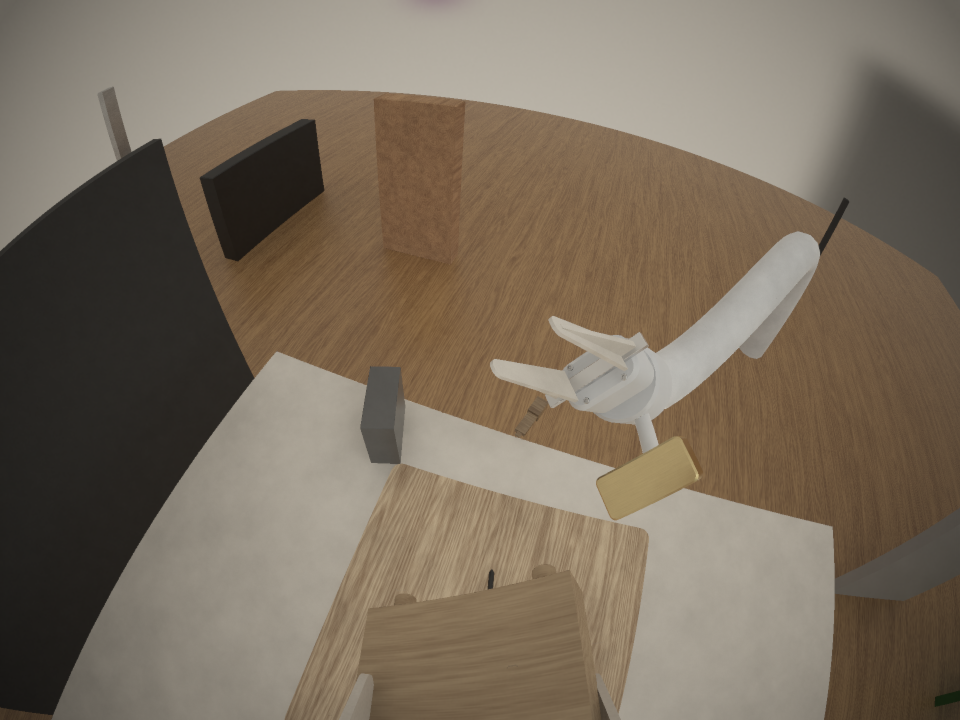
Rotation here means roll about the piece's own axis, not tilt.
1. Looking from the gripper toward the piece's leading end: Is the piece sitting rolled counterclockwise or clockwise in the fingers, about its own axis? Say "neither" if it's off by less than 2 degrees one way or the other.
counterclockwise
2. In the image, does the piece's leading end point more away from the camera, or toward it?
away
